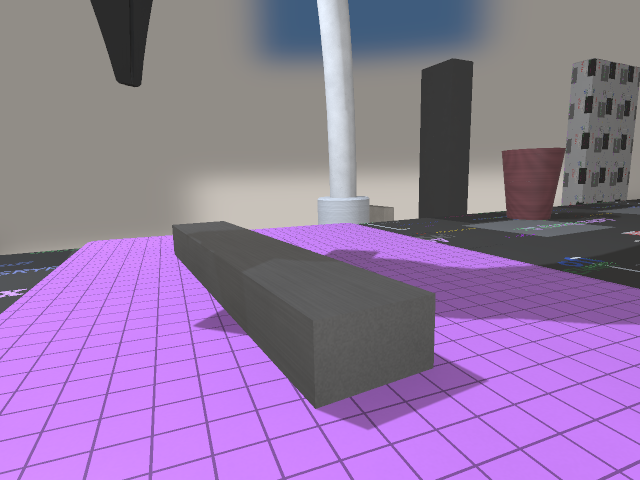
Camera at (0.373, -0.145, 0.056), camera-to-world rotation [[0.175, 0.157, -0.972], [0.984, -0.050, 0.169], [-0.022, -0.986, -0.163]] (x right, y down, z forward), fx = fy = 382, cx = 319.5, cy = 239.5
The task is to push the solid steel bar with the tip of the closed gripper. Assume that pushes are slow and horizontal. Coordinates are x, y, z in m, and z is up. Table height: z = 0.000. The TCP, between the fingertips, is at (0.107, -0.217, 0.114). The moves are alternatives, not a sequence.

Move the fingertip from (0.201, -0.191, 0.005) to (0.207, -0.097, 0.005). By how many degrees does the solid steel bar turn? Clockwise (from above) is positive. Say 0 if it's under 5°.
-30

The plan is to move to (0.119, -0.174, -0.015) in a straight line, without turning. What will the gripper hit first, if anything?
The solid steel bar

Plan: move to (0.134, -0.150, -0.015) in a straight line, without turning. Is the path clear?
No.

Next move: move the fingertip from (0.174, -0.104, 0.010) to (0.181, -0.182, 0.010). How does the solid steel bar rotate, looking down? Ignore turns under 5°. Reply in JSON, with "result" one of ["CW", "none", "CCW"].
{"result": "CW"}

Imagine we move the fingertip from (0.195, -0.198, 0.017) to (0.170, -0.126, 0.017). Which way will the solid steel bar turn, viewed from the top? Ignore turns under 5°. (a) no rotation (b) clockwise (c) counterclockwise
c

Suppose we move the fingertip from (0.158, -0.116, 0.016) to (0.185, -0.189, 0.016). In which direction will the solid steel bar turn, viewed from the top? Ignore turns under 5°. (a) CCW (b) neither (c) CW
a

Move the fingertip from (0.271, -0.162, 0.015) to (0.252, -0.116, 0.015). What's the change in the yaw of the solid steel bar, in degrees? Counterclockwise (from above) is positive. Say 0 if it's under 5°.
14

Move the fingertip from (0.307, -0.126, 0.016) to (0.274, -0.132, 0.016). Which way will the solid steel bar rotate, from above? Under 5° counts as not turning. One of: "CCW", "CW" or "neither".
neither

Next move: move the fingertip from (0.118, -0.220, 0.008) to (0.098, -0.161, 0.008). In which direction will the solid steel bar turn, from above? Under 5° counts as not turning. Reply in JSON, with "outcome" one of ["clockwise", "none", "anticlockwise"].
{"outcome": "clockwise"}

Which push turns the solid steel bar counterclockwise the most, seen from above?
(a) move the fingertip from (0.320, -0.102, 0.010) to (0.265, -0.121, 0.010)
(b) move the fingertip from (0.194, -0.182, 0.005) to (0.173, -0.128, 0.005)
(b)

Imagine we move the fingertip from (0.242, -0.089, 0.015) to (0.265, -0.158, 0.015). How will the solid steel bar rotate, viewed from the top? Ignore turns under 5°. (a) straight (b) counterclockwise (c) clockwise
c

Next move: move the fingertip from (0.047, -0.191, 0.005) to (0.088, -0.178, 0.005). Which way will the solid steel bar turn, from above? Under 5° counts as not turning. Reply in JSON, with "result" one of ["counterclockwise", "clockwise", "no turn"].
{"result": "no turn"}
